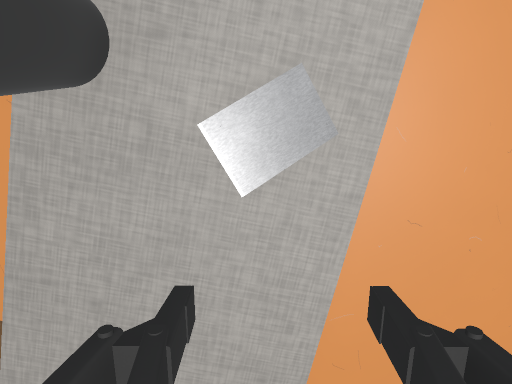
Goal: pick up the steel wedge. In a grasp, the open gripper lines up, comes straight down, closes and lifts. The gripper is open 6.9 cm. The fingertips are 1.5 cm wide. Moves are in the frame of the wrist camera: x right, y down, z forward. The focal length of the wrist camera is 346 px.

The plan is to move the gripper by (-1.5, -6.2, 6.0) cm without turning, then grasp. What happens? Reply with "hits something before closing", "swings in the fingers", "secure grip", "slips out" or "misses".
hits something before closing

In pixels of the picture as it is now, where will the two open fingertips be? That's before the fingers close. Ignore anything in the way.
(187, 161) and (308, 161)

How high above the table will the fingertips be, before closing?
0.3 cm
